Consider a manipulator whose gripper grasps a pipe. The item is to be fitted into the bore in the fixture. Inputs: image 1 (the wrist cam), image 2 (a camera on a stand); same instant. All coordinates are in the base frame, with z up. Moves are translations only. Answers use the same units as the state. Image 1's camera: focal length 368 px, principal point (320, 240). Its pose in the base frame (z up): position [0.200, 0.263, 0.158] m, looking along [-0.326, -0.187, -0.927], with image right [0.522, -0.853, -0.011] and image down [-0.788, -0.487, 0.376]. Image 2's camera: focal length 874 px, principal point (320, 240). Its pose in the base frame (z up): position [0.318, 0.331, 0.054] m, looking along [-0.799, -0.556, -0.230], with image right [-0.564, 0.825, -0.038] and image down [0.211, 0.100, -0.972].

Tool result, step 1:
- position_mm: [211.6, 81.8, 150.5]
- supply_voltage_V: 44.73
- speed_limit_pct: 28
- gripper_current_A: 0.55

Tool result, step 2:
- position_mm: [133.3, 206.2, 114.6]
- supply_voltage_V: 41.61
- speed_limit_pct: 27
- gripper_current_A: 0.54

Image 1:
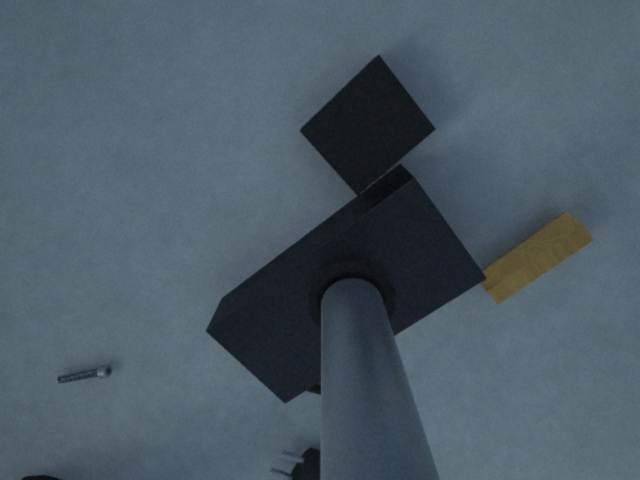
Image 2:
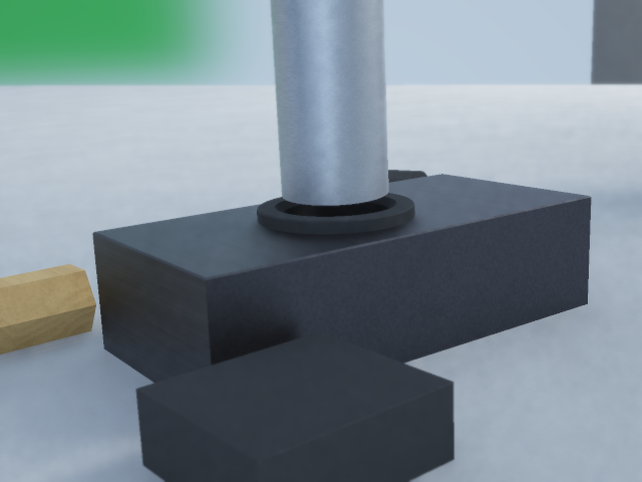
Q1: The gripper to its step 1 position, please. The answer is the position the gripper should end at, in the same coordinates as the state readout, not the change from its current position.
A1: [211.6, 81.8, 150.5]
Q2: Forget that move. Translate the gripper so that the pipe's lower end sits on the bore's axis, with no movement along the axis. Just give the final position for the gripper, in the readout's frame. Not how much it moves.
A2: [133.3, 206.2, 114.6]
